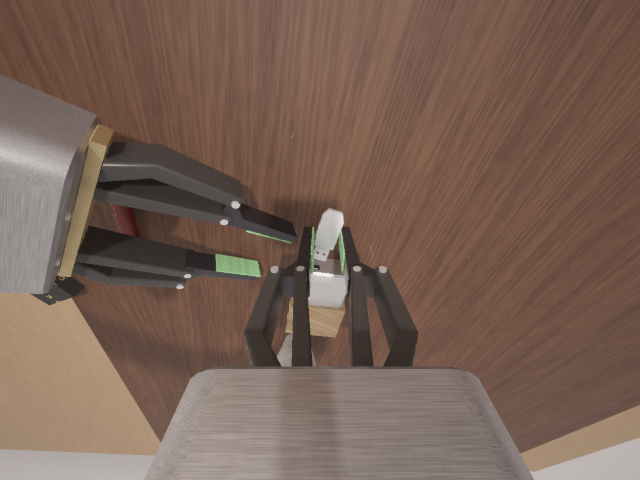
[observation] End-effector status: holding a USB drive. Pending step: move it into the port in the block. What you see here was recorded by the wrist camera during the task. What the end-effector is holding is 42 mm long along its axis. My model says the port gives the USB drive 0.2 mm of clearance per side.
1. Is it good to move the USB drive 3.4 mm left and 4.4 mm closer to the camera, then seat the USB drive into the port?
No. That move goes the wrong way. Swing the USB drive's back end 7° left and 15° closer to the camera, pivoting on its tip. Move the USB drive 3.4 mm left and 4.4 mm farther from the camera. Then guide it straight in.
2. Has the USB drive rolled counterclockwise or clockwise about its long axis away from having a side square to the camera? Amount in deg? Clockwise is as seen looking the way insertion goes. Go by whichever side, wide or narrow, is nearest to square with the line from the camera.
11° counterclockwise
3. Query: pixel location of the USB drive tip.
(318, 258)
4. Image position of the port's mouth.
(312, 266)
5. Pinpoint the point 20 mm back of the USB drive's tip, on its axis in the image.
(326, 236)
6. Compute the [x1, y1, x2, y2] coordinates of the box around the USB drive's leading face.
[311, 255, 325, 261]
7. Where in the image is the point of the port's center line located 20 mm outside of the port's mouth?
(316, 248)
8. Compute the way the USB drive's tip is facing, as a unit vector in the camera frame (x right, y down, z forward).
[-0.32, 0.89, 0.33]
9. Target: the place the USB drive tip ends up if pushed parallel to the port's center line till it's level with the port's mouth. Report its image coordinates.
(315, 271)
